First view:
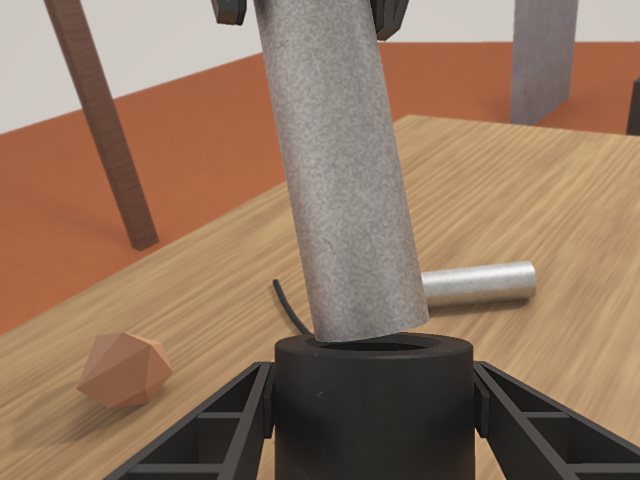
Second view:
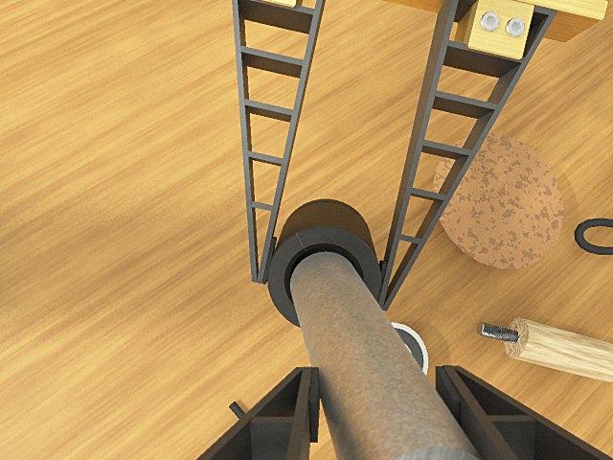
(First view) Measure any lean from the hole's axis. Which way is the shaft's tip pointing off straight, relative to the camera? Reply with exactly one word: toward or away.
away

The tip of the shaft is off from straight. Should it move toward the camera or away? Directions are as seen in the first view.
toward

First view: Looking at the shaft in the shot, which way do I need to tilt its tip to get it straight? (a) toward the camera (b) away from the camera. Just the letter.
a

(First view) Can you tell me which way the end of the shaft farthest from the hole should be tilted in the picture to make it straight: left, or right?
Right

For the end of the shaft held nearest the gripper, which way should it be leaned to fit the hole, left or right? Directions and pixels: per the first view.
right
